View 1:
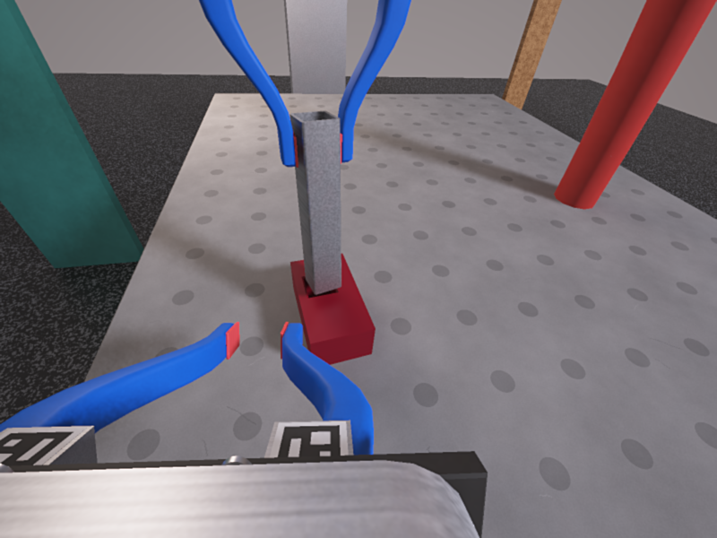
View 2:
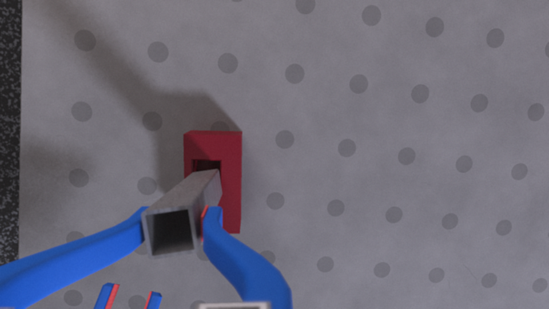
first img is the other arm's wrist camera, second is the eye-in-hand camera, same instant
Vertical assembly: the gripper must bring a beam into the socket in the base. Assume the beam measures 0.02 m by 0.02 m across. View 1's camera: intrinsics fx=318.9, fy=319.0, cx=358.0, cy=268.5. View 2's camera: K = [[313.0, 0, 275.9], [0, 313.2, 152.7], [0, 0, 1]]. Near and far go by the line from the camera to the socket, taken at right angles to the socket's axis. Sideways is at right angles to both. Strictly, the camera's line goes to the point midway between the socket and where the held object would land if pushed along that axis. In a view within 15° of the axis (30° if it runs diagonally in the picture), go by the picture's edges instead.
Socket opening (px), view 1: (319, 284)
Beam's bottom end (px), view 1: (323, 282)
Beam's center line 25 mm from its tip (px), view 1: (321, 253)
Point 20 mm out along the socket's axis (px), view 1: (318, 263)
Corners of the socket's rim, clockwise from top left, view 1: (303, 277), (329, 272), (336, 291), (308, 297)
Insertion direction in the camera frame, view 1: [-0.05, 0.73, 0.68]
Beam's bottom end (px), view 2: (207, 183)
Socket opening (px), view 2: (206, 173)
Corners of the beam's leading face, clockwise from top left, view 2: (191, 172), (218, 168), (222, 195), (195, 199)
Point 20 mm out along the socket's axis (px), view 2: (202, 180)
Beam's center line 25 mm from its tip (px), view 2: (201, 190)
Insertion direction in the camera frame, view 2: [-0.08, -0.17, 0.98]
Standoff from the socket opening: 7.4 mm
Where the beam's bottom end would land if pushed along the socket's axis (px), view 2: (208, 181)
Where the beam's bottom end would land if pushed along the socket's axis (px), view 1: (323, 289)

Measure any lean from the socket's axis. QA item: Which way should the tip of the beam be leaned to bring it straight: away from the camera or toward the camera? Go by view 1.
The tip should be leaned 5° away from the camera.

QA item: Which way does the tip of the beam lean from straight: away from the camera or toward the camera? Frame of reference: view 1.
The tip leans 5° toward the camera.

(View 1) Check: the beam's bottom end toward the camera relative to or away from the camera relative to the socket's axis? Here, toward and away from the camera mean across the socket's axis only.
Toward

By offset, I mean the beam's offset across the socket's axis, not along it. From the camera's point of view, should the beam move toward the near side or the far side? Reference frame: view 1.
Toward the far side.

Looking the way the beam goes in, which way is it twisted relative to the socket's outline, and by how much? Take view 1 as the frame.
Counterclockwise, 9°

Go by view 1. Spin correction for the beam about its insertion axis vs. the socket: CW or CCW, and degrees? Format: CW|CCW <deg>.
CW 9

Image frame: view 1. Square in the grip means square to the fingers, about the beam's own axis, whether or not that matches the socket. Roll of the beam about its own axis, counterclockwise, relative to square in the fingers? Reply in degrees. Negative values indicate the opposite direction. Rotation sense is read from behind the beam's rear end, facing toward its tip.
9

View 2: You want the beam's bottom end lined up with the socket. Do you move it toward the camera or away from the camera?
Toward
